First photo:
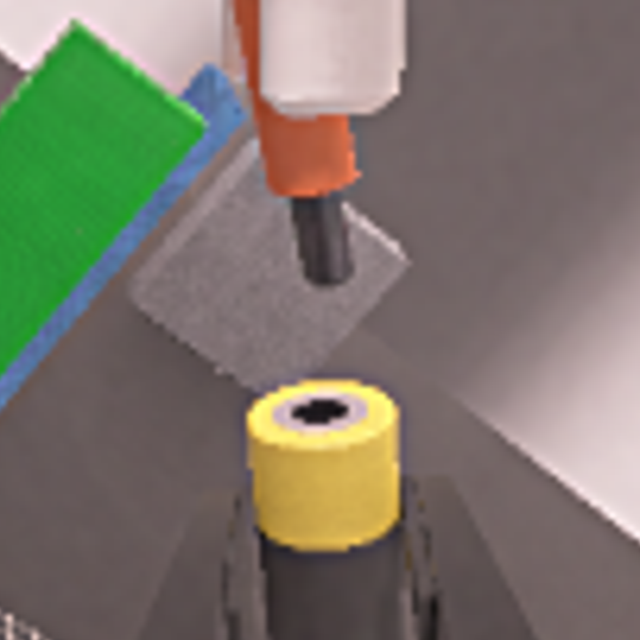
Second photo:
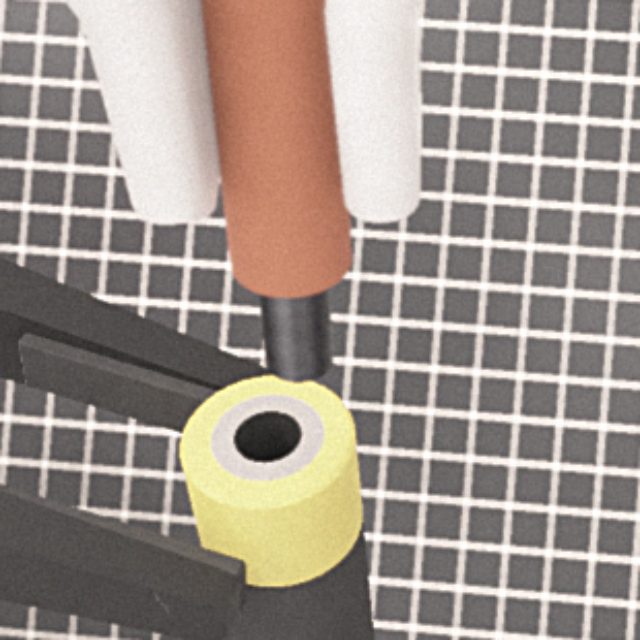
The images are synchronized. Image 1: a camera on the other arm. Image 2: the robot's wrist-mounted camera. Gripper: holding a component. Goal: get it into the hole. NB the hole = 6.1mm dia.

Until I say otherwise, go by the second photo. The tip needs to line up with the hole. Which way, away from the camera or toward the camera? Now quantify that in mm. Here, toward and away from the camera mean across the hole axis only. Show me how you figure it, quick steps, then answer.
The second photo: tip at (300, 367), hole at (267, 436)
The first photo: tip at (330, 280), hole at (320, 411)
Let g be the gap along the axis, d the offset away from the second photo's camera, and s the offset to the right in the second photo
s ≈ 3.5 mm
In the second photo it looks 5.0 mm out along the axis: 0.65 g + 0.76 d - 0.02 s = 5.0
In the first photo it looks 13.5 mm out along the axis: 0.9 g - 0.2 d + 0.38 s = 13.5
Solving: g = 12.6 mm, d = -4.1 mm
Final answer: away, 4.1 mm

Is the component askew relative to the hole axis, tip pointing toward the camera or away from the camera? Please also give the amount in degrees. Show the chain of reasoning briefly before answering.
If it were straight, the component would be seen about 43° from end-on
It's seen about 49° from end-on
Its rear end leans 49 - 43 = 6° away from the camera, so its tip points toward the camera
Final answer: toward, 6°

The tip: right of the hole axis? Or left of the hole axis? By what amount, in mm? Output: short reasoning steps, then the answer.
Tip at (300, 367), hole at (267, 436)
Gap along the axis ≈ 12.5 mm
Pushed straight in, it lands at (313, 465)
Its miss has a component of 40.4 px right
Scale that way ≈ 11.54 px/mm
Offset = 40.4 / 11.54 = 3.5 mm
Final answer: right, 3.5 mm

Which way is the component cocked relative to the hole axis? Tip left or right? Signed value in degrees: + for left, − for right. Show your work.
Tip at (300, 367)
30 mm back along its center line: (274, 37)
If it were straight, that would be at (259, 60)
The difference has a component of 18.5 px right
At about 15.1 px/mm, that's 18.5 / 15.1 = 1.2 mm
Its rear end leans asin(1.2 / 30) = 2° that way, so its tip points left
Final answer: 2
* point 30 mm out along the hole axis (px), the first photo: (299, 133)
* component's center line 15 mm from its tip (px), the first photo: (305, 143)
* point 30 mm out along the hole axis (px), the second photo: (225, 175)
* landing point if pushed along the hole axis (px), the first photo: (338, 390)
